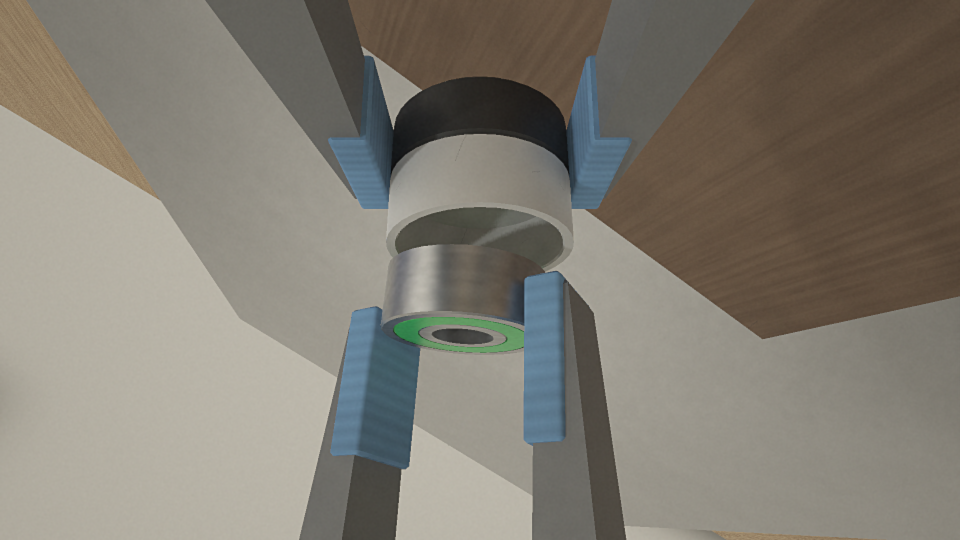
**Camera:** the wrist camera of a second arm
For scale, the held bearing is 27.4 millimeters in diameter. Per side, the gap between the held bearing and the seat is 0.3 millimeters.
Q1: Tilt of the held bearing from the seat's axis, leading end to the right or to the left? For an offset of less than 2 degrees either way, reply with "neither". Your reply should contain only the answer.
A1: right
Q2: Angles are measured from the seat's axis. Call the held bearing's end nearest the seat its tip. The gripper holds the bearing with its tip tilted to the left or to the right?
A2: The tip is tilted to the right.
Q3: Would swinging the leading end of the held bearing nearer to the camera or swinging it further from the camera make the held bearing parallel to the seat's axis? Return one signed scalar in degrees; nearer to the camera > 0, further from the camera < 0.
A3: -3
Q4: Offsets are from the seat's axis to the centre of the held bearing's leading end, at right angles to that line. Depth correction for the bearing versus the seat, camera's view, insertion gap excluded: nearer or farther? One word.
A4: nearer
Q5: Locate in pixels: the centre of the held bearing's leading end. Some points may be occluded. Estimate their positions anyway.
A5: (467, 275)
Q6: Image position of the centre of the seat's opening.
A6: (480, 248)
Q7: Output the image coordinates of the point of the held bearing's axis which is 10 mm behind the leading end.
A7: (463, 331)
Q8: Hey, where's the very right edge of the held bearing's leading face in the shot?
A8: (546, 280)
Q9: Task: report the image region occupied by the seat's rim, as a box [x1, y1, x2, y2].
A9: [396, 208, 563, 279]
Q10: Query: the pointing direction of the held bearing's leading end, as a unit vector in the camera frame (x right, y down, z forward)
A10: [0.07, -0.93, 0.35]
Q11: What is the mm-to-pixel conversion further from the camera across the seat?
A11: 2.5
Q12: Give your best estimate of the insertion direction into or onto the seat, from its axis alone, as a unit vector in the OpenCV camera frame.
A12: [0.00, -0.92, 0.39]
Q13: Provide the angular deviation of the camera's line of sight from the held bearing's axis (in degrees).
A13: 70
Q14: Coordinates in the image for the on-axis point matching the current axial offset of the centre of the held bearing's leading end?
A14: (480, 265)
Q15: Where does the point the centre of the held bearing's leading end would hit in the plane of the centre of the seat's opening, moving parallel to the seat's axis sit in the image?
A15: (467, 258)
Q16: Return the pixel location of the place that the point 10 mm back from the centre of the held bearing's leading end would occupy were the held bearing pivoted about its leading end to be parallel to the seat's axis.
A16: (467, 330)
